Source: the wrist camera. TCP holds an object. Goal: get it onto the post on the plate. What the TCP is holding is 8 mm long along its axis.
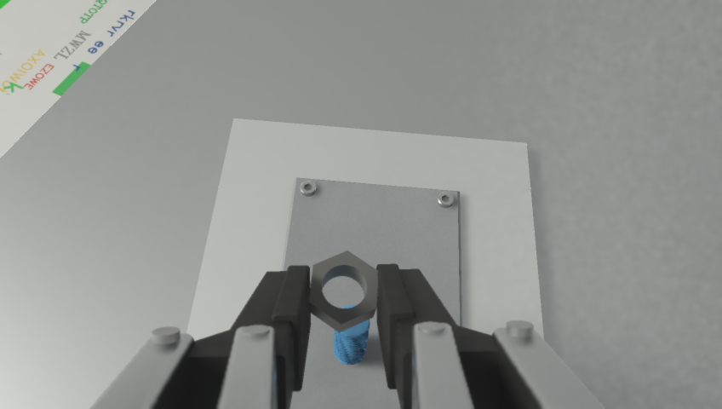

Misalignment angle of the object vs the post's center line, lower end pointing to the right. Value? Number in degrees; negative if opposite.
-2
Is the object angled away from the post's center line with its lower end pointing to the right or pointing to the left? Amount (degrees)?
2 deg left
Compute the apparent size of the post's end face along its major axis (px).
34
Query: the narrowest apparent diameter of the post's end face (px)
32
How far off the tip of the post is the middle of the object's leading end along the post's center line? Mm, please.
20 mm
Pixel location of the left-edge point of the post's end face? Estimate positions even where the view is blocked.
(335, 318)
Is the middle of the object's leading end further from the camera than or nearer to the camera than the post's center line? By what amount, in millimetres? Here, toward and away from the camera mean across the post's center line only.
3 mm nearer
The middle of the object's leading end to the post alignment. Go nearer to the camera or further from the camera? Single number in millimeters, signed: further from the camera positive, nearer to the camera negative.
3
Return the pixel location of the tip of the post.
(352, 320)
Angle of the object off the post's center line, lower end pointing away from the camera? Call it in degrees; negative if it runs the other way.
8
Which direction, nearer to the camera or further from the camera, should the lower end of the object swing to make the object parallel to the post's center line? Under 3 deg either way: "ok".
nearer
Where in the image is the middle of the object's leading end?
(342, 296)
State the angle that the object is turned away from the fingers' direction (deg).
33
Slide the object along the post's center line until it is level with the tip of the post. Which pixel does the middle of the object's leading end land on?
(340, 328)
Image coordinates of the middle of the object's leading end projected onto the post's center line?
(355, 288)
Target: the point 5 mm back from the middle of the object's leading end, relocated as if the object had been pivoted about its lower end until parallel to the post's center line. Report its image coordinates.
(343, 288)
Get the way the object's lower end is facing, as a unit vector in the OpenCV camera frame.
[-0.08, 0.41, 0.91]
